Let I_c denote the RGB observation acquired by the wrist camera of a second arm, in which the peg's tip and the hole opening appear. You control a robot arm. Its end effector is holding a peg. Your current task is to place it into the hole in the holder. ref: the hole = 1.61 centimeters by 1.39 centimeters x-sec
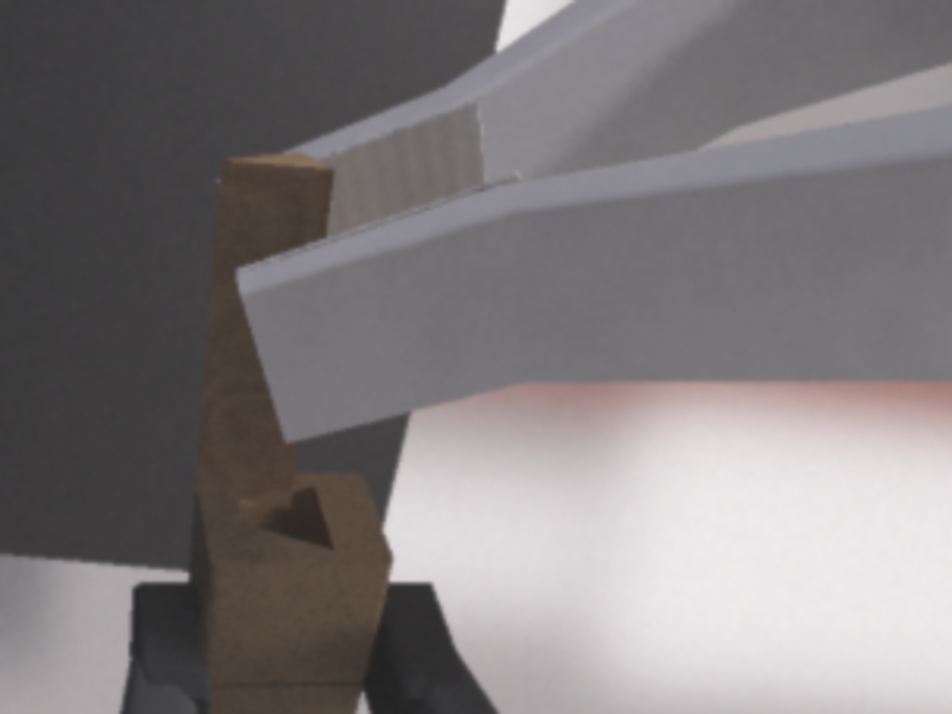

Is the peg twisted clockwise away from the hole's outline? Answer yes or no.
No
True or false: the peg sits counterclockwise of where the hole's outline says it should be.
True.
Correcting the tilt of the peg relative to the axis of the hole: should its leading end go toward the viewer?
no
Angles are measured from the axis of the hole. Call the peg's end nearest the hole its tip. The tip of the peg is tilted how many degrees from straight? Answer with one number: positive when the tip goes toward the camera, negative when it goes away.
+9°
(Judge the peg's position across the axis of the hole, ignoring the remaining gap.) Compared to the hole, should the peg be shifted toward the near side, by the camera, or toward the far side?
Toward the far side, 2 mm.
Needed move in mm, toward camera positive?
-2 mm
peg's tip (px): (249, 489)
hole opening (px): (290, 516)
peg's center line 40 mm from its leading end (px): (284, 168)
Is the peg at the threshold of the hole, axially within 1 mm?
no
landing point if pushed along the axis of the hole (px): (245, 518)
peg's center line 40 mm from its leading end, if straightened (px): (288, 182)
